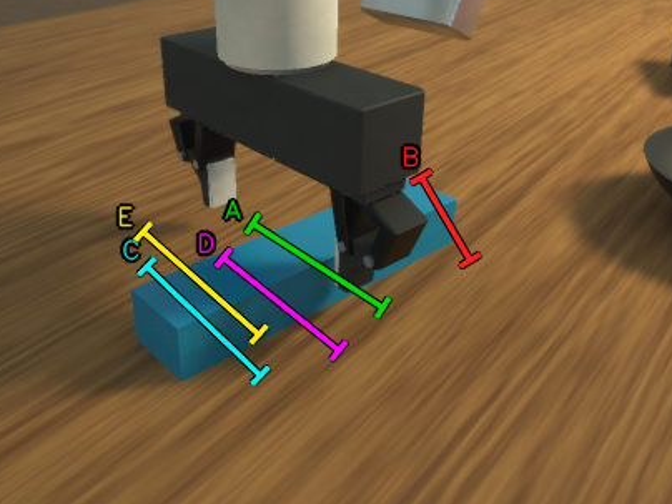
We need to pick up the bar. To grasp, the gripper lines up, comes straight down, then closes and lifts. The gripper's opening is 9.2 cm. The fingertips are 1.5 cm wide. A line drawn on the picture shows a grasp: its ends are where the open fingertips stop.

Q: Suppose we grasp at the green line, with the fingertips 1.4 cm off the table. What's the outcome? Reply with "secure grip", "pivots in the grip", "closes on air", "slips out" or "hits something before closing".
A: secure grip
